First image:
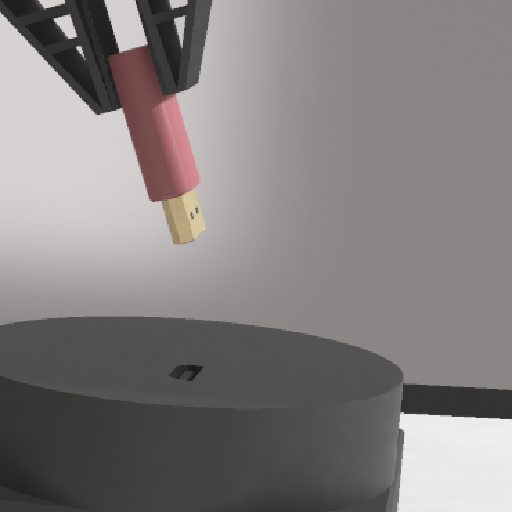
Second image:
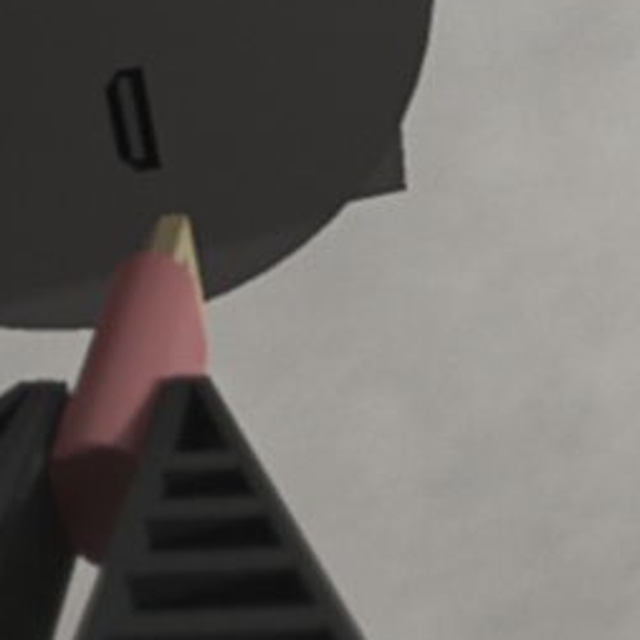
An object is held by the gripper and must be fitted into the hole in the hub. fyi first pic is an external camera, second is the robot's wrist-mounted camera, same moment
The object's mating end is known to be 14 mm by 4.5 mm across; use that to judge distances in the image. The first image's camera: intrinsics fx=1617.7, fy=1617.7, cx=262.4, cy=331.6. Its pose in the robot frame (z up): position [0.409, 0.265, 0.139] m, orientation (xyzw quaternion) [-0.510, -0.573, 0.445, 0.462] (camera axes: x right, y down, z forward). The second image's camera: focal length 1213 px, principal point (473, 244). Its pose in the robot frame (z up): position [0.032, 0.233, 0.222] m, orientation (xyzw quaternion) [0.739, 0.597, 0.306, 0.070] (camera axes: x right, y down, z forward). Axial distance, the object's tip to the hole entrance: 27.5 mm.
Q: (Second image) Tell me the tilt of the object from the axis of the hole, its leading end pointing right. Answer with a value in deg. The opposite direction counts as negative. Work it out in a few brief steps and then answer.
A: Leading end at (176, 266)
30 mm back along its center line: (122, 454)
If it were straight, that would be at (231, 420)
The difference has a component of 115.2 px left
At about 11.12 px/mm, that's 115.2 / 11.12 = 10.4 mm
Its tail end leans asin(10.4 / 30) = 20° that way, so its leading end points right
Answer: 20
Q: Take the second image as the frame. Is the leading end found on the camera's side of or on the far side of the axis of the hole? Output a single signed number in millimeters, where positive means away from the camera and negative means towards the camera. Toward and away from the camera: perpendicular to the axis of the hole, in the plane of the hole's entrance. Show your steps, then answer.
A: The second image: leading end at (176, 266), hole at (132, 122)
The first image: leading end at (189, 237), hole at (185, 372)
Let g be the gap along the axis, d the offset away from the second image's camera, and s the offset to the right in the second image
s ≈ -0.9 mm
In the second image it looks 16.9 mm out along the axis: 0.41 g + 0.91 d + 0.01 s = 16.9
In the first image it looks 25.7 mm out along the axis: 0.98 g - 0.21 d = 25.7
Solving: g = 27.5 mm, d = 6.2 mm
Answer: 6.2
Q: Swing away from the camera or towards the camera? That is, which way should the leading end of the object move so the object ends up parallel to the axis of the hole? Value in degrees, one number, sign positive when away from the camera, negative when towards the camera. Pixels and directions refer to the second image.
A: 2
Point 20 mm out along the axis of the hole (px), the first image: (192, 272)
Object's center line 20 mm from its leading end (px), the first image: (159, 135)
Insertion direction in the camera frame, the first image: [-0.08, 0.98, 0.18]
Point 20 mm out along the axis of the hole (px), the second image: (156, 188)
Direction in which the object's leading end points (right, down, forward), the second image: [-0.03, -0.57, 0.82]
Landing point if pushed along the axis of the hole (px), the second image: (140, 165)
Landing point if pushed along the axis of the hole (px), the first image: (179, 378)
